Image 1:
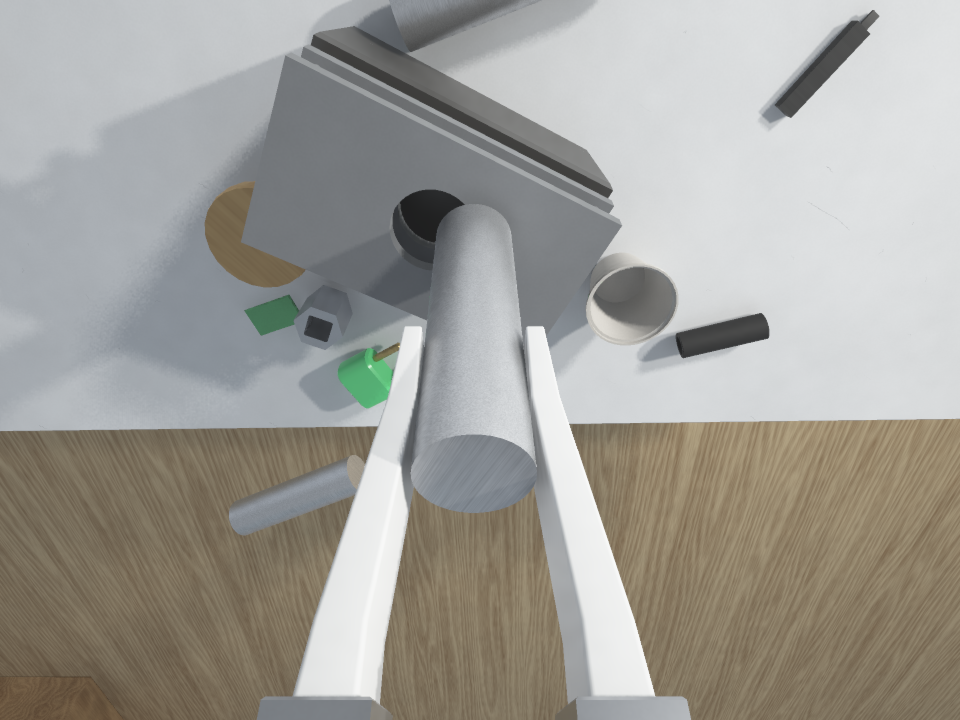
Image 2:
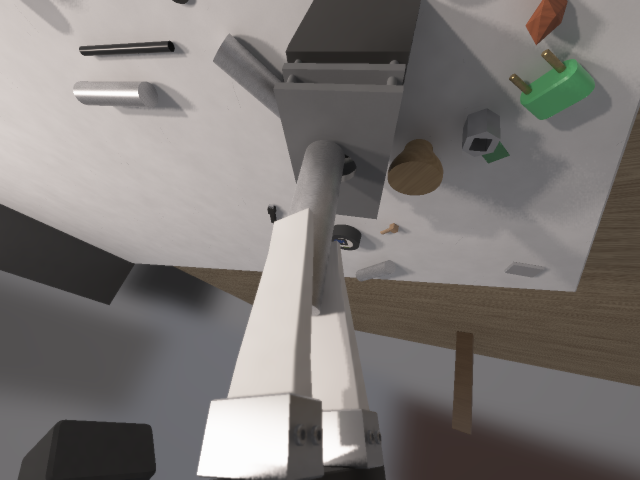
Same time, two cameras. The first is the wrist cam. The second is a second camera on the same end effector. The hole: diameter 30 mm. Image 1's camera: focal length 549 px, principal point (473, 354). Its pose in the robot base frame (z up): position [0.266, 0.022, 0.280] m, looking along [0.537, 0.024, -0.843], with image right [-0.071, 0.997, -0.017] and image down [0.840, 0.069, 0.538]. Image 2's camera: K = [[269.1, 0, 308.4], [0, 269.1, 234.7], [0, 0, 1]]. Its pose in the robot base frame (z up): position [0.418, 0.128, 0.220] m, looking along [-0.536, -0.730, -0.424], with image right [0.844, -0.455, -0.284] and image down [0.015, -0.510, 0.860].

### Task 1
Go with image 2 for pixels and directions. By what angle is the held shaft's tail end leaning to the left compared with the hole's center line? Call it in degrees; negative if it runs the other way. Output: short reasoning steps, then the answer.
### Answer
Tip at (324, 156)
30 mm back along its center line: (317, 192)
If it were straight, that would be at (315, 194)
The difference has a component of 1.2 px to the right
At about 1.7 px/mm, that's 1.2 / 1.7 = 0.7 mm
Its tail end leans asin(0.7 / 30) = 1° that way, so its tip points to the left
Answer: -1

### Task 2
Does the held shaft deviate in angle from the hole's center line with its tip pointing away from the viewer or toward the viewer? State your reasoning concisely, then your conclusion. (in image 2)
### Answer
If it were straight, the held shaft would be seen about 47° from end-on
It's seen about 43° from end-on
Its tail end leans 47 - 43 = 4° toward the viewer, so its tip points away from the viewer
Answer: Away

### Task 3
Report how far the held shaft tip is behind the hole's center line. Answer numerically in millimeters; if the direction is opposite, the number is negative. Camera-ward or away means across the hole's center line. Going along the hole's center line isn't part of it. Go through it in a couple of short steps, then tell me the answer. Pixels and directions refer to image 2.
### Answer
Image 2: tip at (324, 156), hole at (334, 167)
Image 1: tip at (473, 239), hole at (432, 232)
Let g be the gap along the axis, d the offset away from image 2's camera, and s the offset to the right in image 2
s ≈ -8.0 mm
In image 2 it looks -5.5 mm out along the axis: 0.75 g + 0.66 d + 0.02 s = -5.5
In image 1 it looks 14.0 mm across the axis (right is positive): -0.93 d - 0.36 s = 14.0
Solving: g = 3.4 mm, d = -12.0 mm
Answer: -12.0

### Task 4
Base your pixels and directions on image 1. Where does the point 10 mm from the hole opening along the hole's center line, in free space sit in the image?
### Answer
(429, 244)

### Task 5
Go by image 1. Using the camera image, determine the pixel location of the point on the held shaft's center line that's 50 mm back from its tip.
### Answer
(473, 328)

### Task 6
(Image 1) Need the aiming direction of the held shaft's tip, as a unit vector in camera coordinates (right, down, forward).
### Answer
[0.00, -0.65, 0.76]

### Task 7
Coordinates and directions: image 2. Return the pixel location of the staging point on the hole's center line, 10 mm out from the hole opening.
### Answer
(332, 179)

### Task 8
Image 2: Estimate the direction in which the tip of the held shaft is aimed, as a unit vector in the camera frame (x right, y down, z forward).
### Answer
[0.18, -0.84, 0.51]

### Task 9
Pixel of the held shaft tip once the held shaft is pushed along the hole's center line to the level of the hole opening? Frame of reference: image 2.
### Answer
(325, 152)

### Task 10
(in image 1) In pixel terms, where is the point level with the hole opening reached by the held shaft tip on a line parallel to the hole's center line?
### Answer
(474, 235)

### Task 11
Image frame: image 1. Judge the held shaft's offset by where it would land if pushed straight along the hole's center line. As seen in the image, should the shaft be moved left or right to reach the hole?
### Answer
Left

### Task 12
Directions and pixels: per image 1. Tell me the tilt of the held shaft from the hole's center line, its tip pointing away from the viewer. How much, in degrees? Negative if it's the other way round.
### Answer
-3

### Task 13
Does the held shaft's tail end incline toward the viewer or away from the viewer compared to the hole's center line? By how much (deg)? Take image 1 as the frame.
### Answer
Away, 3°
